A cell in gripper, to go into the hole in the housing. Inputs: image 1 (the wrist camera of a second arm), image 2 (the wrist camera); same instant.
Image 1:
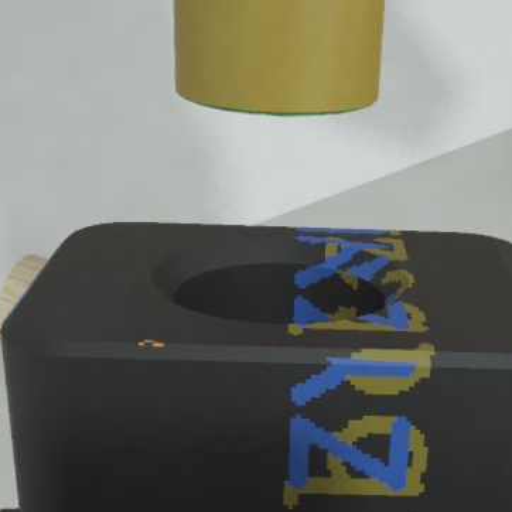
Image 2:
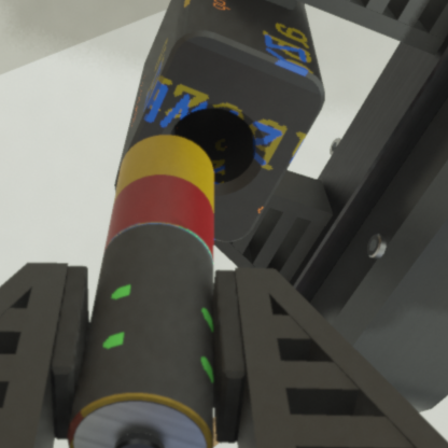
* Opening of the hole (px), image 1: (280, 276)
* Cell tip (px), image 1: (277, 97)
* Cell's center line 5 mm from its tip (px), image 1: (279, 22)
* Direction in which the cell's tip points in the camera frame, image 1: [-0.05, 0.90, 0.44]
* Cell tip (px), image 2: (166, 174)
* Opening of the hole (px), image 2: (211, 151)
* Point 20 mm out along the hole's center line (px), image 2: (208, 221)
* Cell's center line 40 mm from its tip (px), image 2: (147, 370)
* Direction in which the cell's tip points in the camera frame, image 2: [0.04, -0.52, 0.85]
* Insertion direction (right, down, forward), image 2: [0.06, -0.52, 0.85]
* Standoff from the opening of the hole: 10.9 mm
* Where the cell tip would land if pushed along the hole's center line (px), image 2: (171, 139)
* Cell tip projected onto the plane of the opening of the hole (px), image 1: (274, 246)

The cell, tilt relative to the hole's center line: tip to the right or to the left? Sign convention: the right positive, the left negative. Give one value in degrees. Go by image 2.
-1

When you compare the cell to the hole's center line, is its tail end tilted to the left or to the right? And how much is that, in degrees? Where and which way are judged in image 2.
Right, 1°

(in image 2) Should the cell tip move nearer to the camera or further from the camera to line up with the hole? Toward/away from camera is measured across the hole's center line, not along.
Further

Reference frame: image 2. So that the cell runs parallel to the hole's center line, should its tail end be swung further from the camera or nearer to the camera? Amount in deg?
0°

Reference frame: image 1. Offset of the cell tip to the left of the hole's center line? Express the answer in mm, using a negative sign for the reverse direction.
0.5

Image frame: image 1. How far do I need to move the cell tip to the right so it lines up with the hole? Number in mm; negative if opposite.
0.5
